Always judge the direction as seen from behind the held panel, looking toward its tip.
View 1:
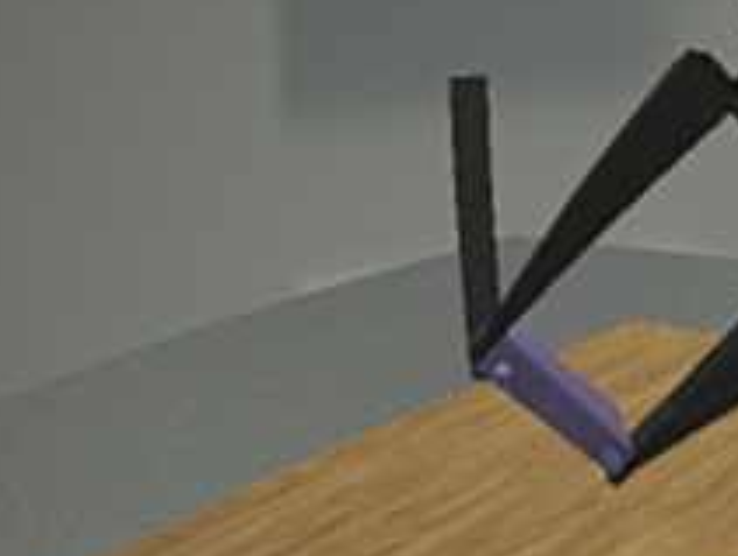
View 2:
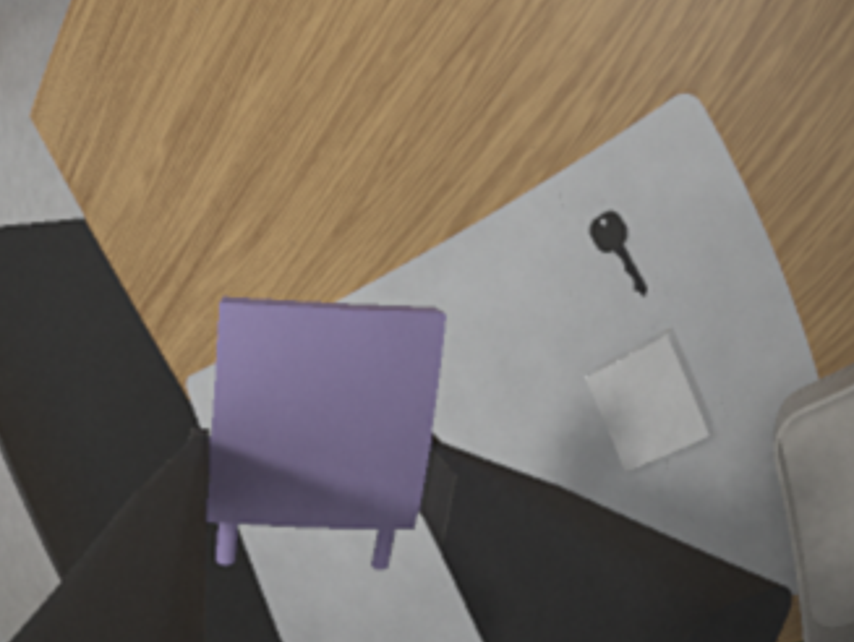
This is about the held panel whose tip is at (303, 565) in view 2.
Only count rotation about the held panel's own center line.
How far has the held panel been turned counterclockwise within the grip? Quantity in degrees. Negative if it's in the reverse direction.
-4
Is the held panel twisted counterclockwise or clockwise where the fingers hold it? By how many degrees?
4° clockwise
